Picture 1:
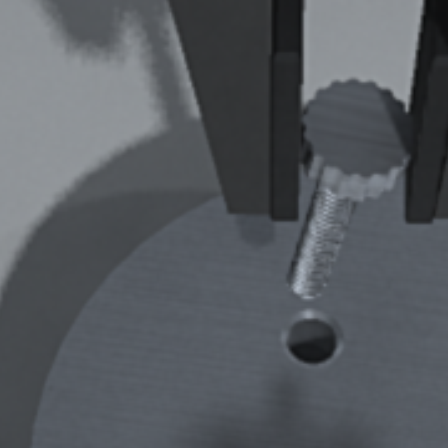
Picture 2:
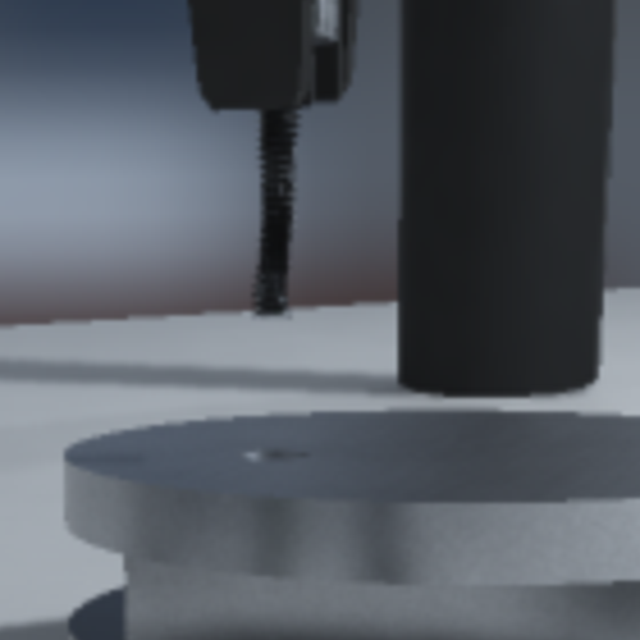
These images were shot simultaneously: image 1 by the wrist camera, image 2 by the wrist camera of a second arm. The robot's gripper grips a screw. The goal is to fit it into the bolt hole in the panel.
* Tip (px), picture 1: (306, 281)
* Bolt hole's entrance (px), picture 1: (312, 338)
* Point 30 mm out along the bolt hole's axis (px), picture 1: (343, 186)
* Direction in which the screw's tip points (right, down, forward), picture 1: [-0.18, 0.34, 0.92]
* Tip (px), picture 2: (271, 317)
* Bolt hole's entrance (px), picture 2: (273, 454)
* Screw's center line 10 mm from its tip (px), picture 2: (276, 202)
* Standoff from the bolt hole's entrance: 12.7 mm
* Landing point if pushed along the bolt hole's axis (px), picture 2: (270, 457)
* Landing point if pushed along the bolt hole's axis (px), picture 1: (295, 339)
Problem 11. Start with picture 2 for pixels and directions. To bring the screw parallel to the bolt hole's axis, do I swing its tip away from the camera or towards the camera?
Away
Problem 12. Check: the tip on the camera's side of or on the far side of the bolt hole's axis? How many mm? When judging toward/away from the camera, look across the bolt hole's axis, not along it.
1.8 mm to the camera's side
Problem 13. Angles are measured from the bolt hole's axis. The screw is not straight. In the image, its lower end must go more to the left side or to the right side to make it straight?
right
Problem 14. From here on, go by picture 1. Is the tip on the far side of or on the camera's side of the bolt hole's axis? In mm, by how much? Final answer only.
0.5 mm to the camera's side
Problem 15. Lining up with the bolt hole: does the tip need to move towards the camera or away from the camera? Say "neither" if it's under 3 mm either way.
neither
